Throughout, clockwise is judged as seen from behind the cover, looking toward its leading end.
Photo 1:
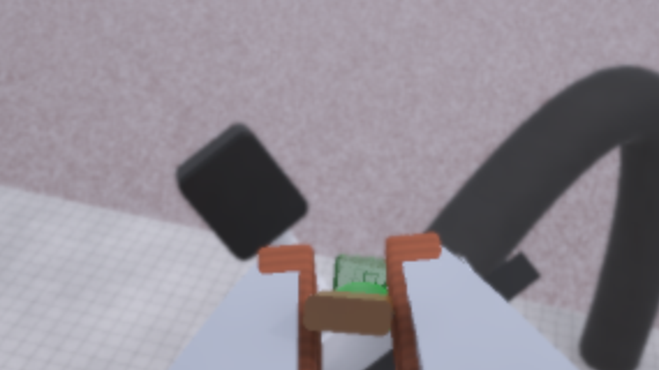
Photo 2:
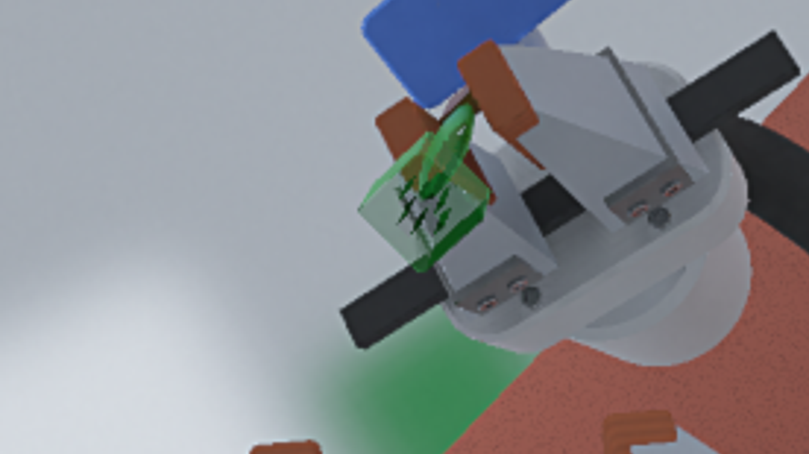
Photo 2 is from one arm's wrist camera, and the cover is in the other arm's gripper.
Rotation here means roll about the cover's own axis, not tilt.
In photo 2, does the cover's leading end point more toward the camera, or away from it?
toward
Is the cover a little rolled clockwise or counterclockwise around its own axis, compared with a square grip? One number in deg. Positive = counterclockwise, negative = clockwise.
-9.5
